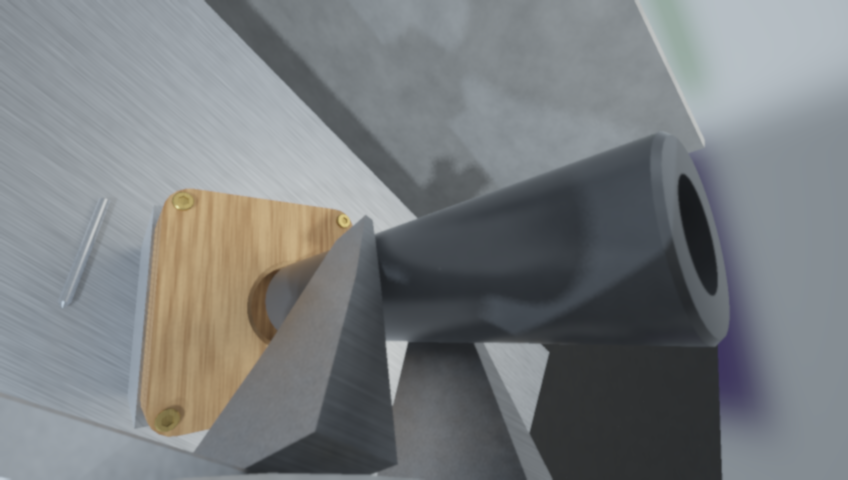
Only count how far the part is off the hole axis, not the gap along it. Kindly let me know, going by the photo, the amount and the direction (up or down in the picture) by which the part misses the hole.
Up, 1 mm
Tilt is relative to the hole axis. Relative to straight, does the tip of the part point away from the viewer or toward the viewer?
toward
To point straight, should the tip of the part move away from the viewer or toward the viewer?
away
